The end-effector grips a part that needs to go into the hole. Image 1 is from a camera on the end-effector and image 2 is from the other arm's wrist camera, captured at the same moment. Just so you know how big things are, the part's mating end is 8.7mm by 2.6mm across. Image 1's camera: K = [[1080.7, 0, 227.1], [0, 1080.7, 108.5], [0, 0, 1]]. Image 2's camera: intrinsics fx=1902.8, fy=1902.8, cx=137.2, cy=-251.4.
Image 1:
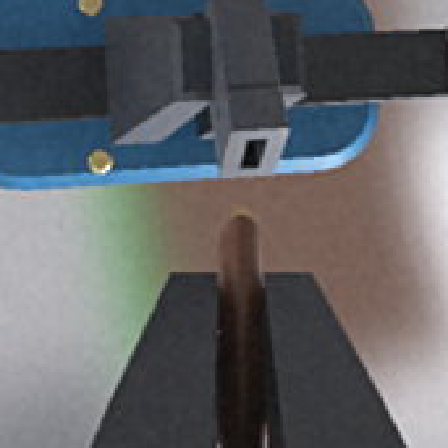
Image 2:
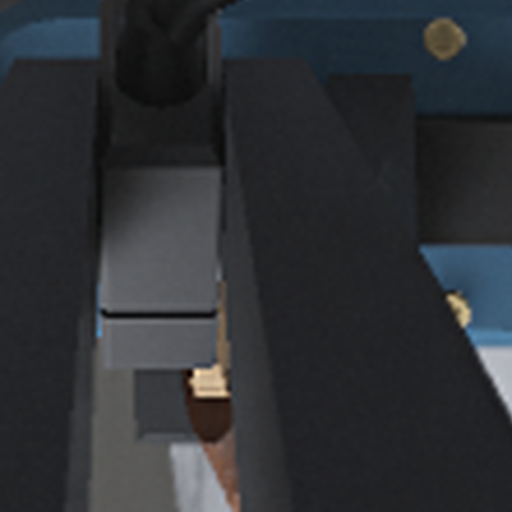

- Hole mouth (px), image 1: (253, 154)
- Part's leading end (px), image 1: (240, 220)
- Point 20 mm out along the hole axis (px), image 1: (275, 290)
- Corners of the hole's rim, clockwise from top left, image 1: (246, 139), (268, 138), (259, 168), (238, 169)
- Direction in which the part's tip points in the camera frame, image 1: [0.00, -0.73, 0.69]
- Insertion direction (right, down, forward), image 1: [-0.13, -0.87, 0.48]
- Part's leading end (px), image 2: (207, 320)
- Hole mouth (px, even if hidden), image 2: (157, 282)
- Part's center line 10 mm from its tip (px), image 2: (222, 360)
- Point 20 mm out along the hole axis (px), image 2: (156, 427)
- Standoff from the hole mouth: 11.7 mm
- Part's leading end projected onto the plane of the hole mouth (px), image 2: (211, 232)
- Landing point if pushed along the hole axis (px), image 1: (228, 141)
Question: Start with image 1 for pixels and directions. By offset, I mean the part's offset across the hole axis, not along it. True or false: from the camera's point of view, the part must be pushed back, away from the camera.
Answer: True
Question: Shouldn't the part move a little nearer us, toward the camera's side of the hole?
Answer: No
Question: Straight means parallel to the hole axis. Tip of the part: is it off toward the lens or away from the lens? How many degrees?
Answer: Away from the lens, 15.4°
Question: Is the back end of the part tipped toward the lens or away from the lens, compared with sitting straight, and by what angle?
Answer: Toward the lens, 15.4°
